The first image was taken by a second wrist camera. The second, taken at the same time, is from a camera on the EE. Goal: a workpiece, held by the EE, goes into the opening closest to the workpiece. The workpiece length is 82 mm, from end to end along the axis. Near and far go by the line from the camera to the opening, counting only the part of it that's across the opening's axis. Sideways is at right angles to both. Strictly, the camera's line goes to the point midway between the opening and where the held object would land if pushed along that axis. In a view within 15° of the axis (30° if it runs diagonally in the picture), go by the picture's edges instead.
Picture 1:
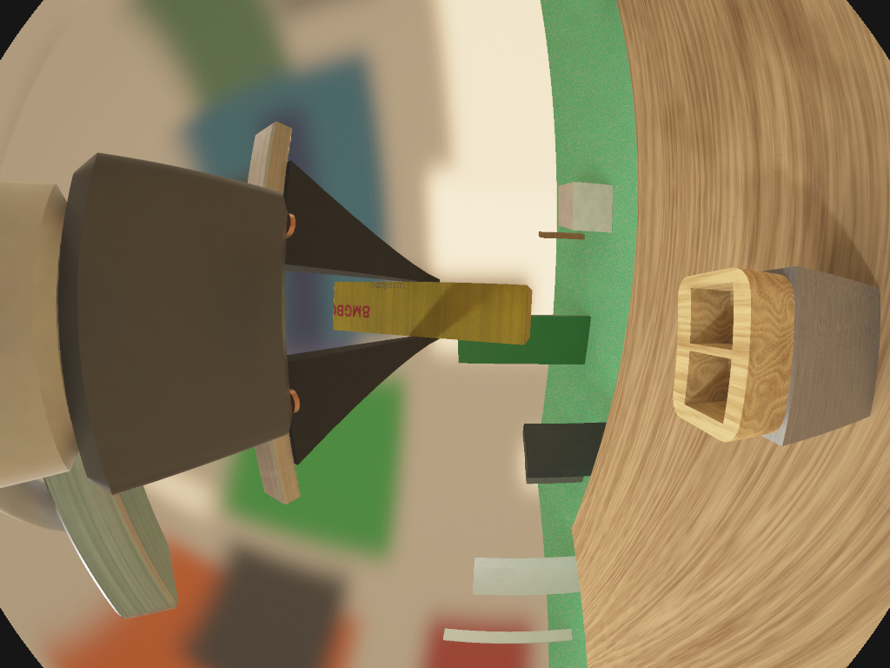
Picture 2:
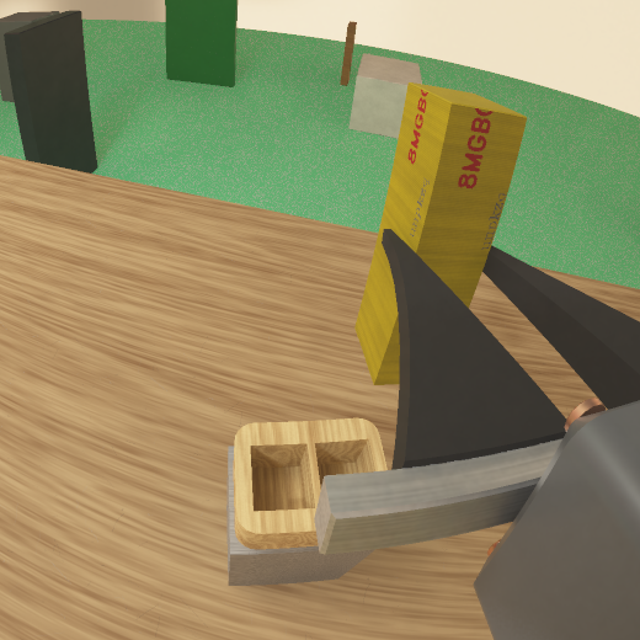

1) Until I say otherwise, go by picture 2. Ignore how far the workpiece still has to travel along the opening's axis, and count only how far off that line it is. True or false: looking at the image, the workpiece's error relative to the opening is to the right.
False
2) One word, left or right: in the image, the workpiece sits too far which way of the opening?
left
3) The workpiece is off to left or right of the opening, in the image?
Left
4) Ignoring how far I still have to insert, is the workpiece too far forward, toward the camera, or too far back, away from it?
It's too far back.
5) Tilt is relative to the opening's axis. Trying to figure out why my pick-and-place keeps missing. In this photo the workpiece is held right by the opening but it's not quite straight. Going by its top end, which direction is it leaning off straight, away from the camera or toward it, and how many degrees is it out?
Away from the camera, 10°
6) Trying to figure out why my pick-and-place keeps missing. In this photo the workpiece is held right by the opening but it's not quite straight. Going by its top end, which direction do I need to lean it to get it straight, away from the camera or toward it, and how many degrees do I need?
Toward the camera, 10°
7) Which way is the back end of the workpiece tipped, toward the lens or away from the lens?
Away from the lens
